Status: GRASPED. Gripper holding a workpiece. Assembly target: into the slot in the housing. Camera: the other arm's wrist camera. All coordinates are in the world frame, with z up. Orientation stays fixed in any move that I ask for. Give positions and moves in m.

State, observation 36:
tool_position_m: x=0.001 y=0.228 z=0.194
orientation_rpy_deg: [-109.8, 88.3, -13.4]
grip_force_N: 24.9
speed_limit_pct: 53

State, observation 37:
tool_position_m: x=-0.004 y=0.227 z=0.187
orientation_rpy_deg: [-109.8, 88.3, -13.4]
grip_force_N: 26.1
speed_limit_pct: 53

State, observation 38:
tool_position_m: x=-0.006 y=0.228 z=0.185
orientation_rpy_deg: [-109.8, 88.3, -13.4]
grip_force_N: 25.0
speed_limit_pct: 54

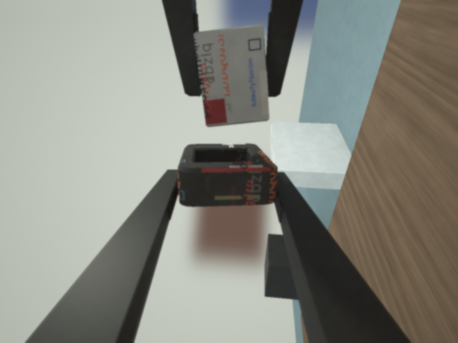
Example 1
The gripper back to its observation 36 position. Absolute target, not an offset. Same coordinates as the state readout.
x=0.001 y=0.228 z=0.194
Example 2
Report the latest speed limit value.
54%
